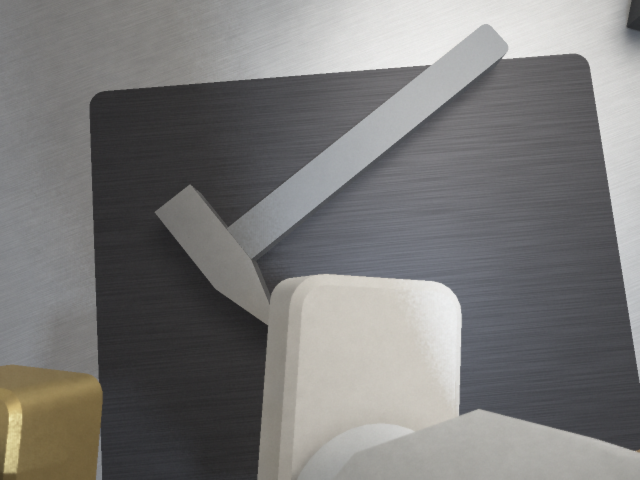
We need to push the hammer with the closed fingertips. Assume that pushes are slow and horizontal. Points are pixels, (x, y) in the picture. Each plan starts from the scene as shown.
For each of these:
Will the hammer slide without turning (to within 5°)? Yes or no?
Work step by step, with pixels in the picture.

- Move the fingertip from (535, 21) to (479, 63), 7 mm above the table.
Center of mass: (238, 240)
The line of the push goes through the center of mass.
That leaves almost no lever to turn it.
Answer: Yes

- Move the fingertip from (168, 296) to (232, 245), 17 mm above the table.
Center of mass: (238, 240)
The line of the push goes through the center of mass.
That leaves almost no lever to turn it.
Answer: Yes
